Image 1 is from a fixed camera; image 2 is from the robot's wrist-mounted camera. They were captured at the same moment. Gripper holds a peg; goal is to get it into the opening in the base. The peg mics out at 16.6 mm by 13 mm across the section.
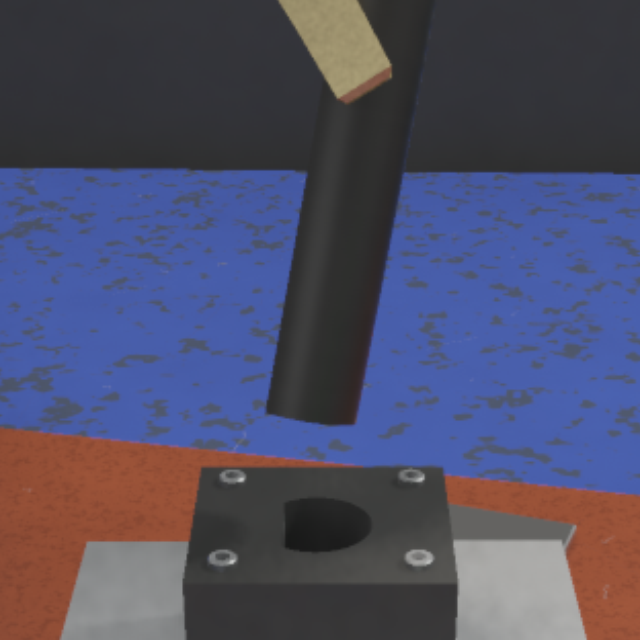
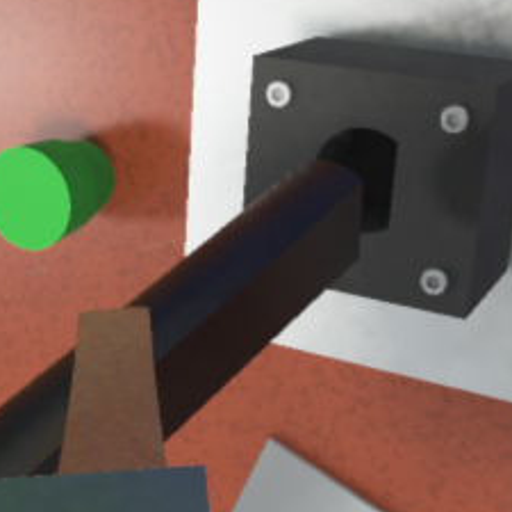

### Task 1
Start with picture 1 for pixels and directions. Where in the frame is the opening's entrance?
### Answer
(316, 524)

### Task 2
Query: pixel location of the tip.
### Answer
(301, 413)

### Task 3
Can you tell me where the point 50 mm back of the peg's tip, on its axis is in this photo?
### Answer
(364, 61)

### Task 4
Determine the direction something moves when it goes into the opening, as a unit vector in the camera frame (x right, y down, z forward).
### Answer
[0.01, 0.85, 0.53]

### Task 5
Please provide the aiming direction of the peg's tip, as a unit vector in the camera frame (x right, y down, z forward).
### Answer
[-0.18, 0.95, 0.25]

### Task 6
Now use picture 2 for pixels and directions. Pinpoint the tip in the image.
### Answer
(332, 210)

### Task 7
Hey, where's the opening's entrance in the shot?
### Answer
(362, 181)

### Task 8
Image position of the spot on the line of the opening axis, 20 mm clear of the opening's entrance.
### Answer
(316, 210)

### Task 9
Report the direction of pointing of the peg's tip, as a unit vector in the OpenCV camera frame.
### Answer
[0.62, -0.49, 0.61]

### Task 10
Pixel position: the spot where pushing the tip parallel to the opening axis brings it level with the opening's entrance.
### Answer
(375, 183)

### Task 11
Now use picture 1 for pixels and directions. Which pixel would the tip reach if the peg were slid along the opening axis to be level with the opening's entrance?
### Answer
(302, 524)

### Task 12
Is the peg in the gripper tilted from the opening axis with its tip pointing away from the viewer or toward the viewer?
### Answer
Toward

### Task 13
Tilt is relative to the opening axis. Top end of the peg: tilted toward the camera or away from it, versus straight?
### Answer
Away

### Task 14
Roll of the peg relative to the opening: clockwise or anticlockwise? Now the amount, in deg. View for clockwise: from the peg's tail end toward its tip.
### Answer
Clockwise, 5°

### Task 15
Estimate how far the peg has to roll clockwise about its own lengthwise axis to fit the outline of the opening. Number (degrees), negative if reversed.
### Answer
-5

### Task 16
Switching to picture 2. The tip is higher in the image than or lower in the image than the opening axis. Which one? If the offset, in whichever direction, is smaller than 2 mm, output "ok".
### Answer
ok

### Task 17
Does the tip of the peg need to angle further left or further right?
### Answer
Further left

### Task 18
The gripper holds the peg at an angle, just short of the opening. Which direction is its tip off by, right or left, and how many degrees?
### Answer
Right, 11 degrees
